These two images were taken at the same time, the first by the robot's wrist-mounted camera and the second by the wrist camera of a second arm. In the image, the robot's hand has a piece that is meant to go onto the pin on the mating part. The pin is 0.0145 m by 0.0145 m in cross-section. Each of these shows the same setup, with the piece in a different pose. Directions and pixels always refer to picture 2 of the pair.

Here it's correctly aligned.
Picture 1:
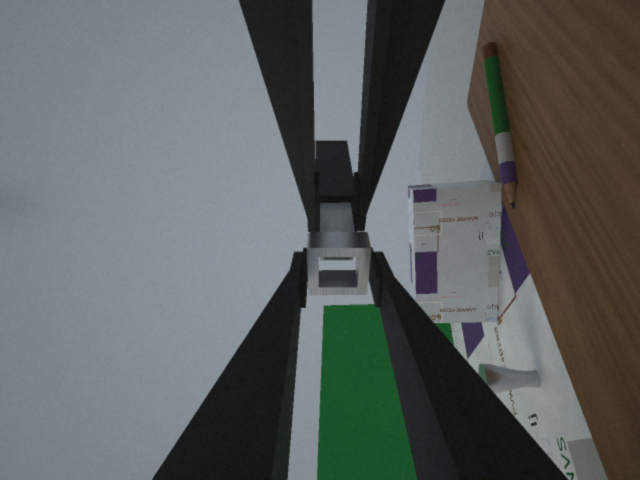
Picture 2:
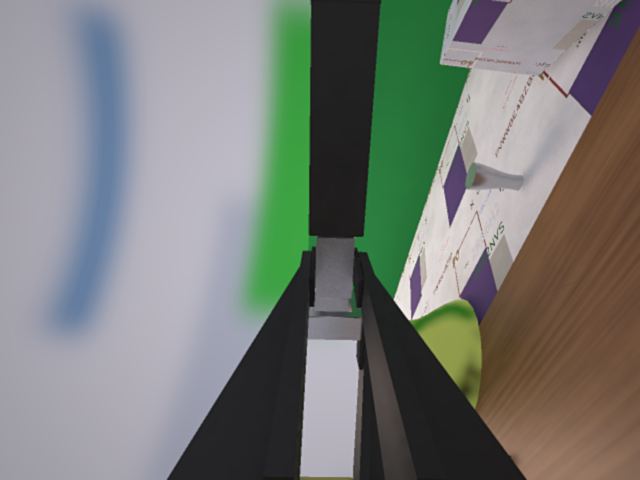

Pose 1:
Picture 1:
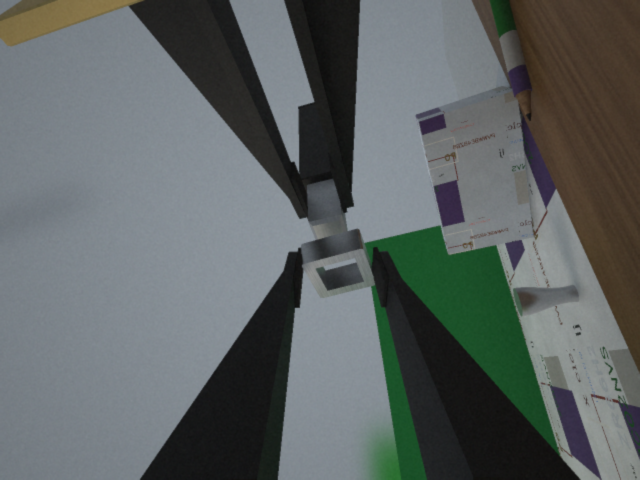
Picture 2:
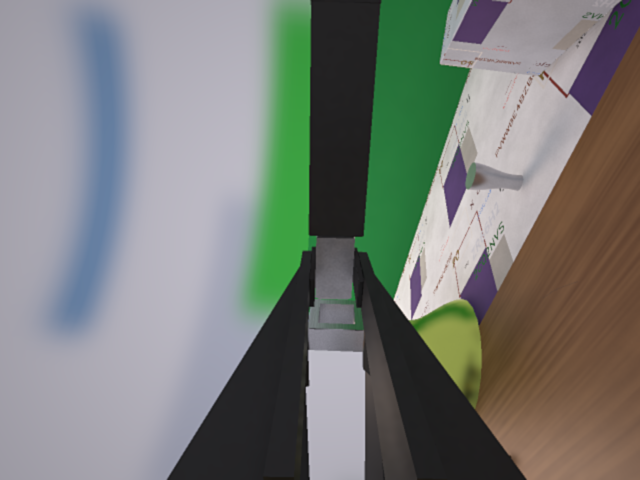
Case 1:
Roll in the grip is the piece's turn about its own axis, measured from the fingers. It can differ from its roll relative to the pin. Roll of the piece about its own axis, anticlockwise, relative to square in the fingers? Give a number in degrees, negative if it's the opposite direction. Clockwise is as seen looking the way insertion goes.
18
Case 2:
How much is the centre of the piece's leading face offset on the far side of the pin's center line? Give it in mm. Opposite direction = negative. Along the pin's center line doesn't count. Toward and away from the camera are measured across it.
2.2
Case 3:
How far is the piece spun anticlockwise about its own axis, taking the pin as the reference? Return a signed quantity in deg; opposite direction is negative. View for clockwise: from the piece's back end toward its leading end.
3
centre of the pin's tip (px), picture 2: [332, 292]

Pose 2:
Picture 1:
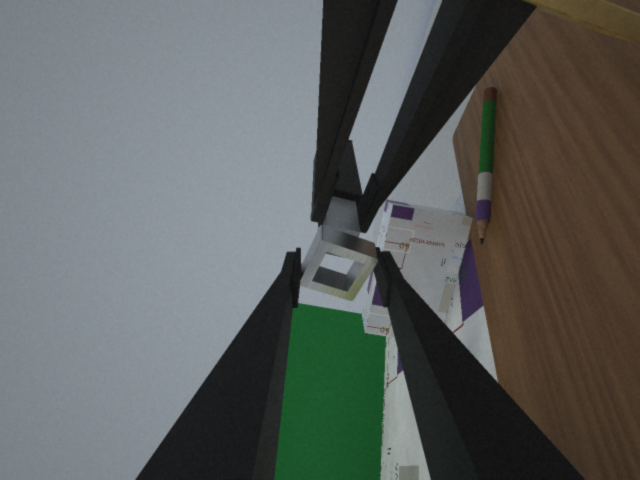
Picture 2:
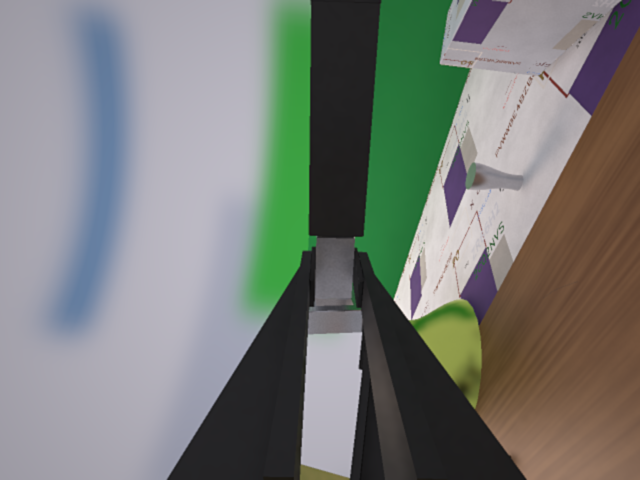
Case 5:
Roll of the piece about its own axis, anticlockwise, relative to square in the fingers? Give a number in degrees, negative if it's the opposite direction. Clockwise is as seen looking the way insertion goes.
-22
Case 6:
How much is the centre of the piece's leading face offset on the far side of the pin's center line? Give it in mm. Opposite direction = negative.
3.1
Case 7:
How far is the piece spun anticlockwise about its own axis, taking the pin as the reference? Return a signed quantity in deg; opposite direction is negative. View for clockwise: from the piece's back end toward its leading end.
-6
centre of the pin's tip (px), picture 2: [332, 292]

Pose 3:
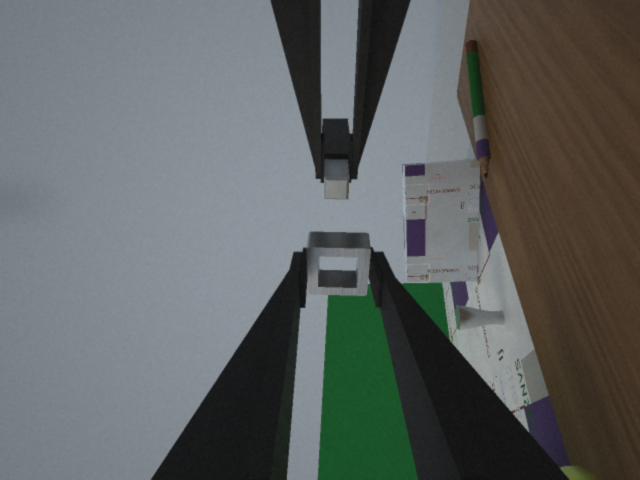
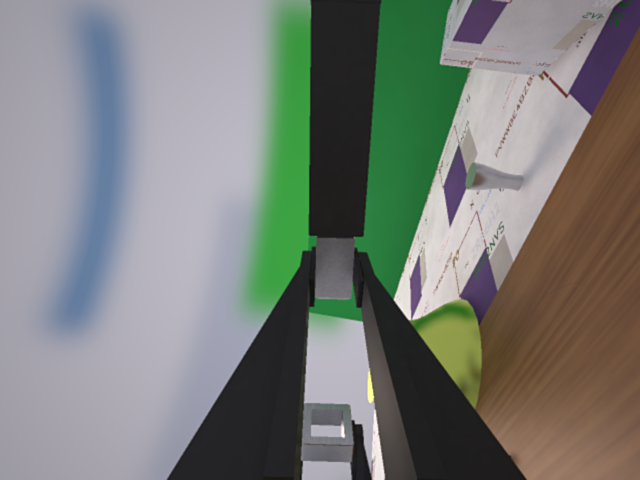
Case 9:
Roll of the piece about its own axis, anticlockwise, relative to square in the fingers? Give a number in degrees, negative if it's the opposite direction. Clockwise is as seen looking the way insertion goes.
0
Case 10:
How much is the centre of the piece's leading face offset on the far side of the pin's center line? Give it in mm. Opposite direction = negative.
-4.8
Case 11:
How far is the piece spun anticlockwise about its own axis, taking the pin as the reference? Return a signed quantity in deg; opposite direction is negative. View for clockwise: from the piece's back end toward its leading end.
0
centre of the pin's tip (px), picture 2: [332, 292]

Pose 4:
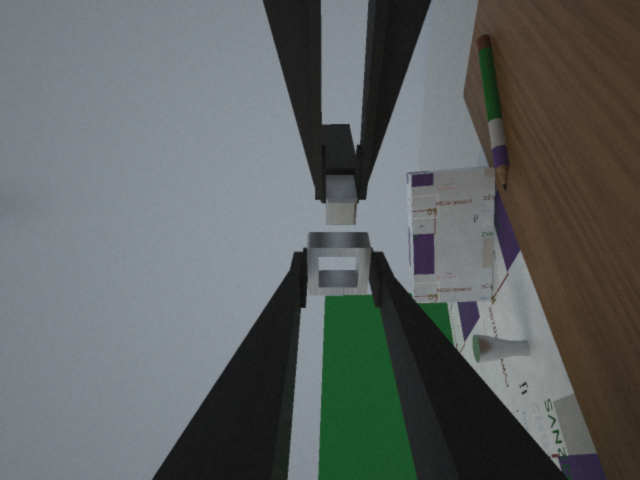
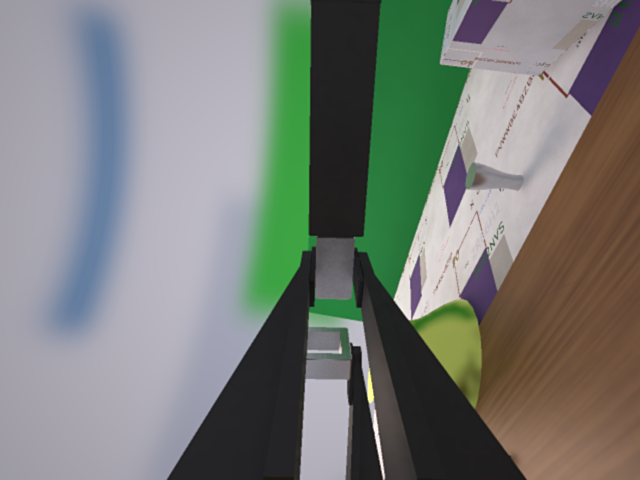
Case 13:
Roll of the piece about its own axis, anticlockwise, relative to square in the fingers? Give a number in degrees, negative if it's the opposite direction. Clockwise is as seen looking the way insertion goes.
0
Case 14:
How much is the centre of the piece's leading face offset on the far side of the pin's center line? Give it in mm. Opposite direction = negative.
3.2
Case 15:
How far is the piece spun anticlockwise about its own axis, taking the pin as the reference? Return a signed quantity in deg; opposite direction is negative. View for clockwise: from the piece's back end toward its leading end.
0
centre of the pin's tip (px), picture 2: [332, 292]

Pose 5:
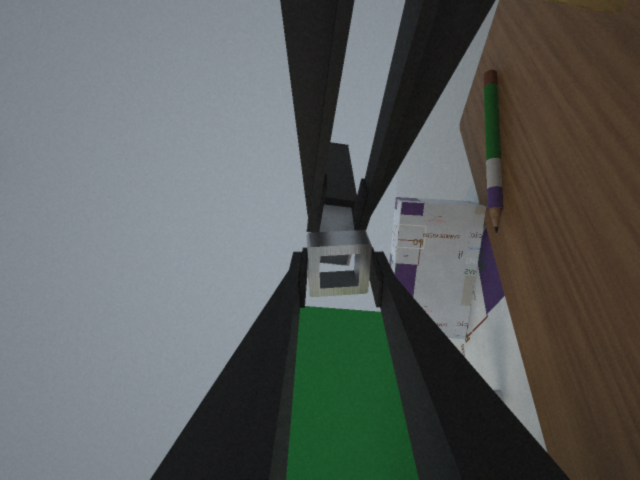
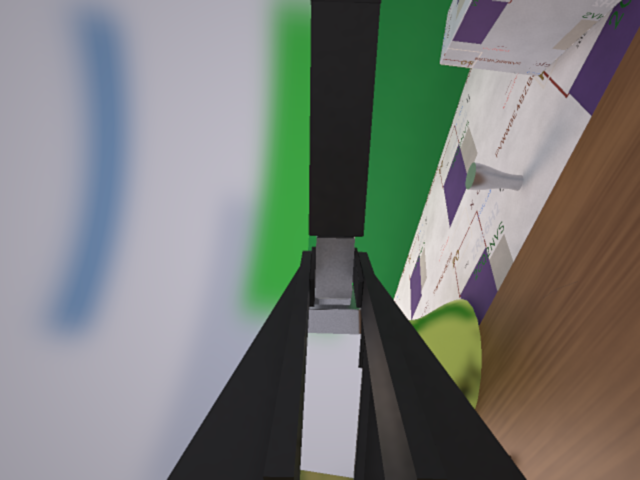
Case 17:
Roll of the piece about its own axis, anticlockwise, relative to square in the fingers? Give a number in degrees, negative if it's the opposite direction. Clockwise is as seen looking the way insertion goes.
0
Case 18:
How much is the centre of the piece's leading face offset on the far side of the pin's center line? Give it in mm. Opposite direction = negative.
0.0
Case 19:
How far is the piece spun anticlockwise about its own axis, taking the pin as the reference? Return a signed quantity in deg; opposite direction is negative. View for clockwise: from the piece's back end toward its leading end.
8
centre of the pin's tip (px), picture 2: [332, 292]
